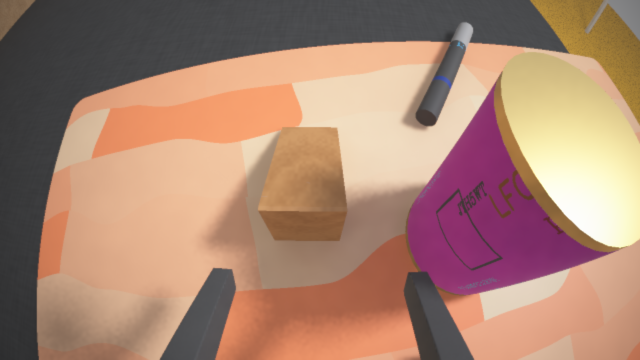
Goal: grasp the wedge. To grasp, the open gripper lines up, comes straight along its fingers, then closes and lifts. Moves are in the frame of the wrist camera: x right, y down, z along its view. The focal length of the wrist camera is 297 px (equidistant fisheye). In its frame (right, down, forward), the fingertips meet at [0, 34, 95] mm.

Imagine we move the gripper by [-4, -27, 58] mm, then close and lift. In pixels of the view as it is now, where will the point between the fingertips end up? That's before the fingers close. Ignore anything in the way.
[312, 195]

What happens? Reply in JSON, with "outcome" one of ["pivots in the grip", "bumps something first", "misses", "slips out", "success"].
{"outcome": "success"}

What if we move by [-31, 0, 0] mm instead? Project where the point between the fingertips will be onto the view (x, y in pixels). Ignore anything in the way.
[231, 279]

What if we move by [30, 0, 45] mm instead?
[380, 250]
